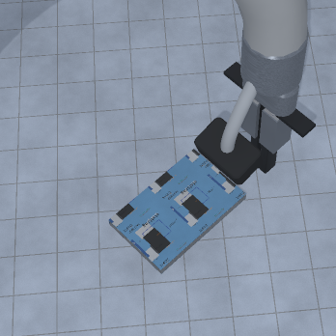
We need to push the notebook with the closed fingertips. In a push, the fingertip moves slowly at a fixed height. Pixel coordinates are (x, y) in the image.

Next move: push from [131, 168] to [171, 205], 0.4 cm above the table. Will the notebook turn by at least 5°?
No.
